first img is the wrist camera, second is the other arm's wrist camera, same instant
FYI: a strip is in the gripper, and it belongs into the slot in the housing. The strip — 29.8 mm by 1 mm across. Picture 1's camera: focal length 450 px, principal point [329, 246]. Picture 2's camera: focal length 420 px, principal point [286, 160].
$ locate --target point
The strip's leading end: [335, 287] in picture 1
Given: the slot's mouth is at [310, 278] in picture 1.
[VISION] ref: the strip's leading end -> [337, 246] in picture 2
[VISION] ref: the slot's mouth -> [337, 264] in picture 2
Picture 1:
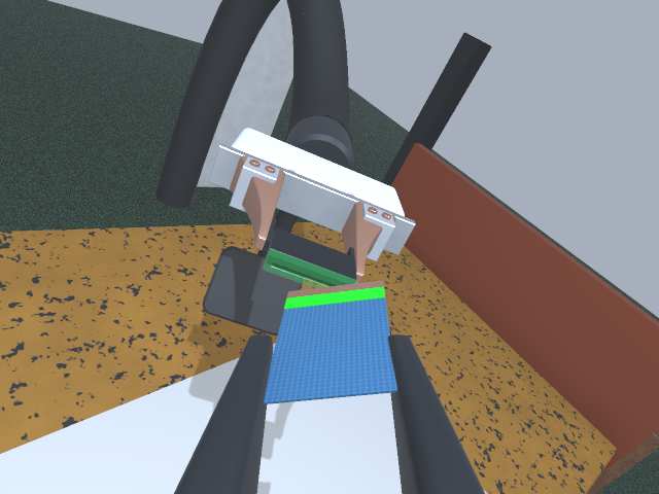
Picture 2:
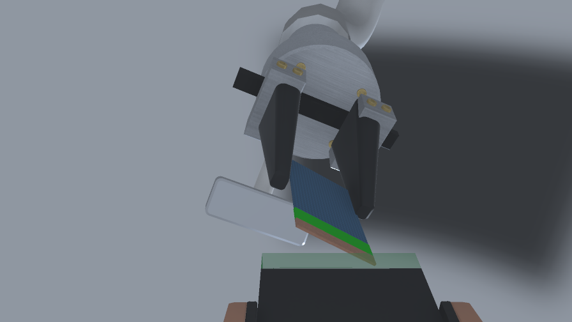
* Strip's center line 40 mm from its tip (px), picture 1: [329, 374]
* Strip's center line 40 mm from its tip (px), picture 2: [320, 183]
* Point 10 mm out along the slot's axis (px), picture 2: [333, 238]
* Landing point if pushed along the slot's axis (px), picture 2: [347, 310]
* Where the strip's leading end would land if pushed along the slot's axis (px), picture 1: [334, 249]

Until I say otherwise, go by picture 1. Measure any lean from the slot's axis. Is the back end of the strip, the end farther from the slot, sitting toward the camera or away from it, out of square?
Toward the camera

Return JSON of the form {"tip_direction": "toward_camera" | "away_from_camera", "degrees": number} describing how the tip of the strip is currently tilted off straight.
{"tip_direction": "away_from_camera", "degrees": 2.5}

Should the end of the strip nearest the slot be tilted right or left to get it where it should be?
left

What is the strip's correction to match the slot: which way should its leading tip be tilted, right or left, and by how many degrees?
Left, 2.7 degrees

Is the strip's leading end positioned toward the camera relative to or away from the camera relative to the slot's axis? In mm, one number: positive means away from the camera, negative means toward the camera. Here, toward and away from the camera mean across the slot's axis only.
-12.7

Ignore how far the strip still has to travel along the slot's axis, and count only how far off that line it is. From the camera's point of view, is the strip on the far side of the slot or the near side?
The near side

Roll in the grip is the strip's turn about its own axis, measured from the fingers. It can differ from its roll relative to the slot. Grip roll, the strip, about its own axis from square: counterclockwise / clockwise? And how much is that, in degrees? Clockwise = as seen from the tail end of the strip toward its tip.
Counterclockwise, 9.3°

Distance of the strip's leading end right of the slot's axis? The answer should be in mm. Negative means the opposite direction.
8.5

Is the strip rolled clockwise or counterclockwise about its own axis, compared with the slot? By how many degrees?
Counterclockwise, 32.5°

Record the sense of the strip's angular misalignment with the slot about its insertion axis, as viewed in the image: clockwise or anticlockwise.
anticlockwise
